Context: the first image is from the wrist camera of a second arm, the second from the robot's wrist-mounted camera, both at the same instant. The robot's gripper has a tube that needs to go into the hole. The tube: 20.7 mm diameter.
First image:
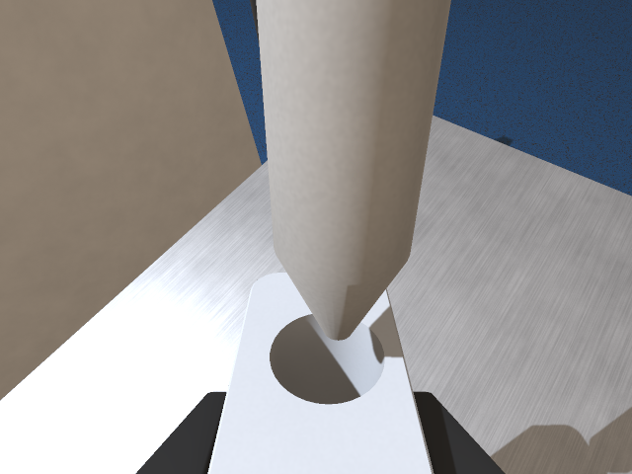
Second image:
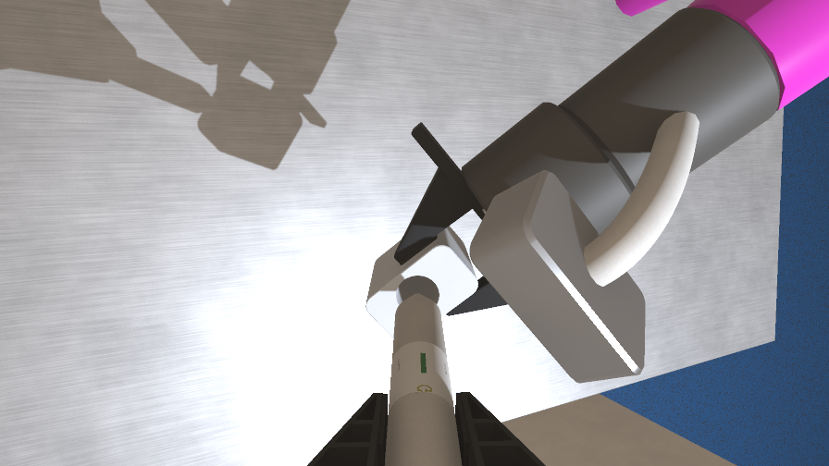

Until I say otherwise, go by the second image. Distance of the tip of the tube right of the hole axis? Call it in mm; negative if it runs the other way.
-0.1
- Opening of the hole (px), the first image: (326, 352)
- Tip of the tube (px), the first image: (337, 329)
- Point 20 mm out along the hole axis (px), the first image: (328, 268)
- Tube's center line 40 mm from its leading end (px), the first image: (347, 94)
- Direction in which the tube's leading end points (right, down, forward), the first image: [0.00, 0.85, 0.52]
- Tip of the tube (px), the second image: (417, 298)
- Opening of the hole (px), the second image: (417, 295)
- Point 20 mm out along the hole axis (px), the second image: (418, 314)
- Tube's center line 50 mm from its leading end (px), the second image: (419, 358)
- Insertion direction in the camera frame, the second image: [-0.01, -0.31, 0.95]
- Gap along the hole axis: 7.4 mm
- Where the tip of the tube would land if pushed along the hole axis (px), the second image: (417, 291)
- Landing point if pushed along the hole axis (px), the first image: (336, 357)

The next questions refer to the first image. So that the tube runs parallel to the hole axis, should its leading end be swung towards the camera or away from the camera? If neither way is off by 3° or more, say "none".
none
